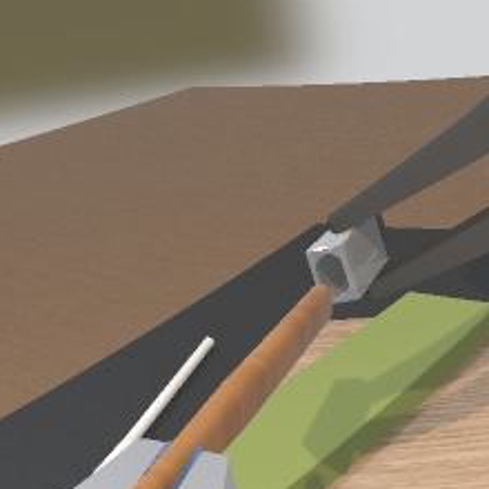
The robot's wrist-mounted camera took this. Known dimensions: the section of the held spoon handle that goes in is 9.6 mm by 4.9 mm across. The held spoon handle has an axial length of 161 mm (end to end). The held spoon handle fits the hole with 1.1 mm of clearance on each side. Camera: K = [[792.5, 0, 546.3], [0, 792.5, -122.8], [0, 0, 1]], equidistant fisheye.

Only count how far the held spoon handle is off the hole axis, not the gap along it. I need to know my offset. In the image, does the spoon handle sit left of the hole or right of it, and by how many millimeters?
Right of it, 1 mm
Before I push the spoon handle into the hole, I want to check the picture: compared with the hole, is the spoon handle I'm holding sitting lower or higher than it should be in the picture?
lower
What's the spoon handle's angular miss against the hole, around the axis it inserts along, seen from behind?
17.7 degrees clockwise
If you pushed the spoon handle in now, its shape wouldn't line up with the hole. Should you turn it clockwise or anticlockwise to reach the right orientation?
Turn it anticlockwise.
